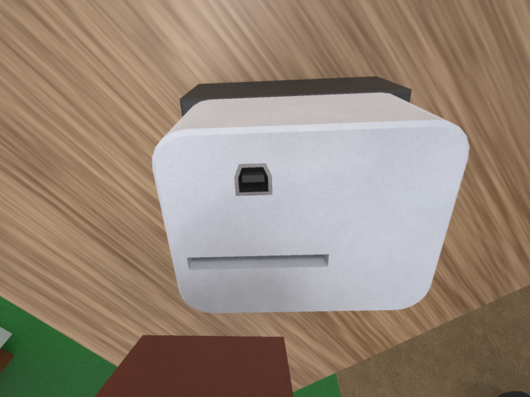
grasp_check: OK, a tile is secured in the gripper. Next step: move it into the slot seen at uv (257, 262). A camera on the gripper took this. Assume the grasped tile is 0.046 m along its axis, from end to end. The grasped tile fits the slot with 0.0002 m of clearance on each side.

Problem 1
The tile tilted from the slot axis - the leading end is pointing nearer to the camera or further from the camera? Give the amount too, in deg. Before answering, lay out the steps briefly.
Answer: If it were straight, the tile would be seen about 55° from end-on
It's seen about 28° from end-on
Its rear end leans 55 - 28 = 27° nearer to the camera, so its leading end points further from the camera
=> further, 27°

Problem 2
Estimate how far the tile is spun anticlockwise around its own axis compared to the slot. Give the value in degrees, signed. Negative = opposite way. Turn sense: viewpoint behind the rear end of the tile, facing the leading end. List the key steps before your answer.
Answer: Across its leading end, its midline runs from (142, 342) to (283, 344)
Matched to the slot, that would run from (142, 345) to (283, 340)
So it's rolled about 3° clockwise
=> -3

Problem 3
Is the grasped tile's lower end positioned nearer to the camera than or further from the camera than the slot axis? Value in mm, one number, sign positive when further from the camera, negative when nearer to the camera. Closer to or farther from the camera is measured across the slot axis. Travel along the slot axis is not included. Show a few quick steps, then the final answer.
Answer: Leading end at (213, 343), slot at (257, 262)
Gap along the axis ≈ 13.1 mm
Pushed straight in, it lands at (218, 310)
Its miss has a component of 51.5 px further from the camera
Scale that way ≈ 2.11 px/mm
Offset = 51.5 / 2.11 = 24.4 mm
=> +24.4

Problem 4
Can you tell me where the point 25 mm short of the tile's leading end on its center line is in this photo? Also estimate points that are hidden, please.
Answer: (197, 395)

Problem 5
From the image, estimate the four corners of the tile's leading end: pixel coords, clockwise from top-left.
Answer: (142, 334), (283, 336), (283, 351), (142, 349)

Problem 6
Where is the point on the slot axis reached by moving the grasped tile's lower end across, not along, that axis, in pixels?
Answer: (257, 292)
